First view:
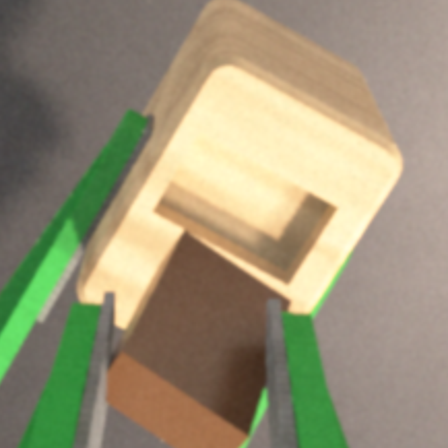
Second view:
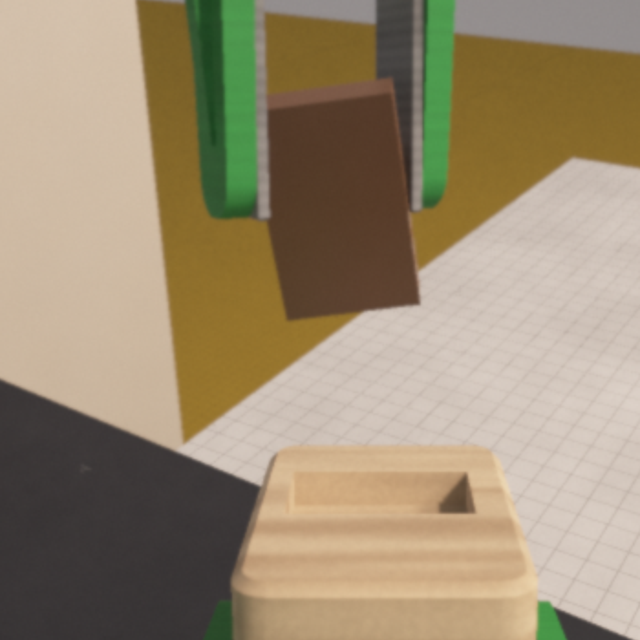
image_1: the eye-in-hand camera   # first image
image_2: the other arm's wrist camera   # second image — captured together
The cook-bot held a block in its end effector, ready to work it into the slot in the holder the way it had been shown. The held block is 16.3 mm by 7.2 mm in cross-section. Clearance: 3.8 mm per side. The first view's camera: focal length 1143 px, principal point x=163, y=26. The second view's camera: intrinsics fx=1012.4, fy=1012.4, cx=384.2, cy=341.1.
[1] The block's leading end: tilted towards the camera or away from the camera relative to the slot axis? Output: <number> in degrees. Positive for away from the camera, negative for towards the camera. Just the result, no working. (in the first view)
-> -7.5
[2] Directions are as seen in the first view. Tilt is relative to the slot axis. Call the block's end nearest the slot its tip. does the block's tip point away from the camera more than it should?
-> no
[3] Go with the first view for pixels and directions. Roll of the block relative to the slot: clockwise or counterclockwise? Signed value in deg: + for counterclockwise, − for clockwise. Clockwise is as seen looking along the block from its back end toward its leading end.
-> -1.6
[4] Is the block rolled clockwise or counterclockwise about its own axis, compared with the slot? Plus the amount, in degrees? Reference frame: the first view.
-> 1.6° clockwise
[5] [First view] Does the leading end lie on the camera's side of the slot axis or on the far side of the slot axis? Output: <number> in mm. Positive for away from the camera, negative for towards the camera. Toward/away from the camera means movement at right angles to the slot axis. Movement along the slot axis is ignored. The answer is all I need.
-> -0.5
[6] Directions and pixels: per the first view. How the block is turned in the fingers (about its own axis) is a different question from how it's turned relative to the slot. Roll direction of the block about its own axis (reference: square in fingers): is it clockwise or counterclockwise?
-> clockwise
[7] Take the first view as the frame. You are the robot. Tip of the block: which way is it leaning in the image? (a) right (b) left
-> a
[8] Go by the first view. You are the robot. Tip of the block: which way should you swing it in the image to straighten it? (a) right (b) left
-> b
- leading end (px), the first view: x=223, y=283
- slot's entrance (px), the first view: x=245, y=209
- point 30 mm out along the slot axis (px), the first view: x=251, y=302
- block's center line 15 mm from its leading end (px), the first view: x=194, y=354
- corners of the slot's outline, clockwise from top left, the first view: x=200, y=131, x=339, y=207, x=288, y=286, x=151, y=212
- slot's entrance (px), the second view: x=380, y=491
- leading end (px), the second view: x=354, y=300
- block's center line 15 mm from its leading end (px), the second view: x=335, y=185
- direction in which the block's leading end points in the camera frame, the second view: [0.14, 0.88, 0.45]
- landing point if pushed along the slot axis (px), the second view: x=355, y=495
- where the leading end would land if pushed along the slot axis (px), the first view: x=222, y=207
